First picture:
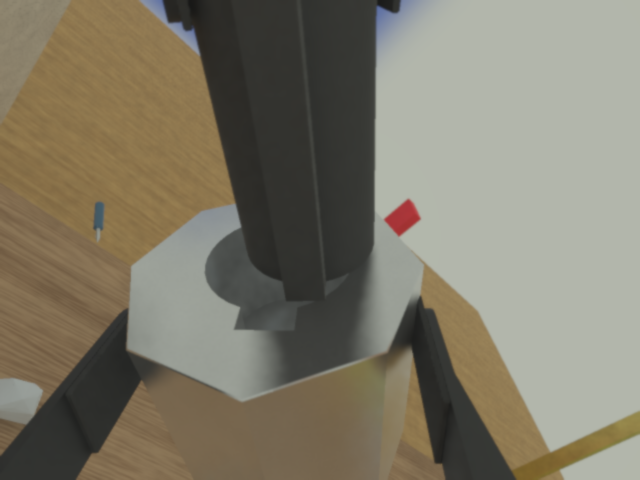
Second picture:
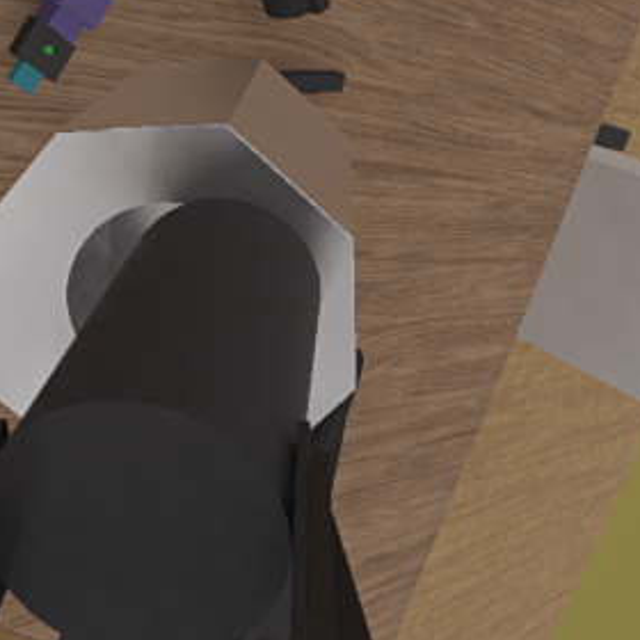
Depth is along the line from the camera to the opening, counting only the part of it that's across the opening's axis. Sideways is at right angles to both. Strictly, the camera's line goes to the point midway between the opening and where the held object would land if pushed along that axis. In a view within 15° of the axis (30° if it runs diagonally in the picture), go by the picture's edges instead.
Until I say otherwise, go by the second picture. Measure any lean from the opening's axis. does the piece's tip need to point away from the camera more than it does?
yes

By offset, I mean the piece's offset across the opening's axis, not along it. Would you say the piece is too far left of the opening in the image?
No

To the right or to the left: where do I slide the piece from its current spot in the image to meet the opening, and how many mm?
To the left, 8.7 mm

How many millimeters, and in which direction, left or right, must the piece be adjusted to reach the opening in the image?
8.7 mm, left

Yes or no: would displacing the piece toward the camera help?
No
